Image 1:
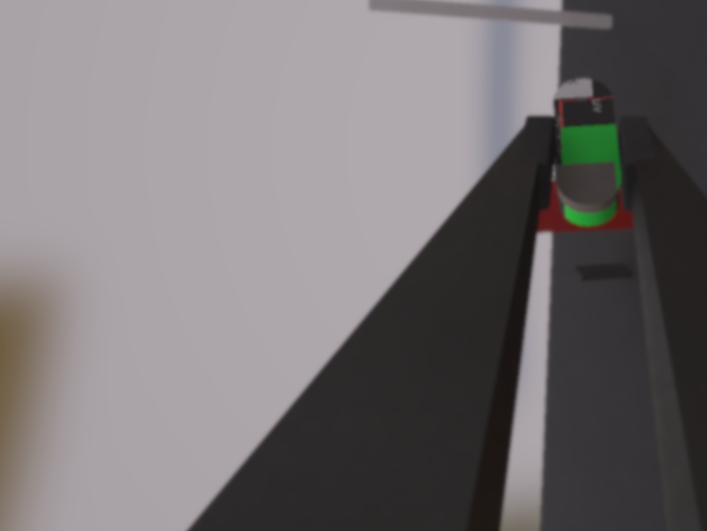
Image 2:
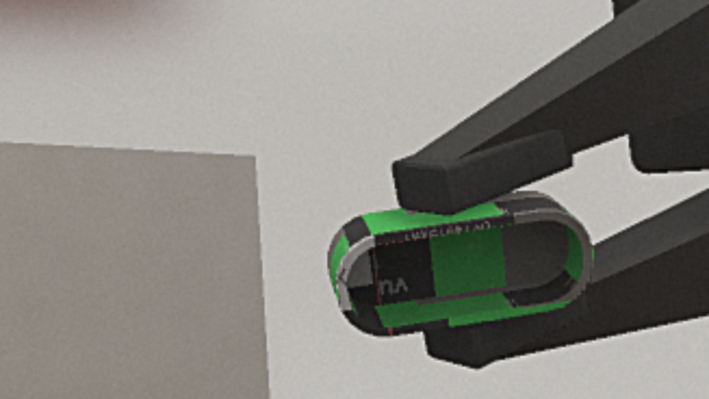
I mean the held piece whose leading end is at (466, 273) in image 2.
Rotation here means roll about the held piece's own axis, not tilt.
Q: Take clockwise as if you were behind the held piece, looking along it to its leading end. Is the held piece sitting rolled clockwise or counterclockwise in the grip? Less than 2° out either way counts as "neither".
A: counterclockwise
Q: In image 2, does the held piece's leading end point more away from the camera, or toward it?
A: toward
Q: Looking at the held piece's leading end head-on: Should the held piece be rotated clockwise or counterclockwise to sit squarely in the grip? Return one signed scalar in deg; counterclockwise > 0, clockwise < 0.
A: 4
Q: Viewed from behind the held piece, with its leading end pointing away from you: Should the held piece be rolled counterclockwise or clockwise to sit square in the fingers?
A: clockwise
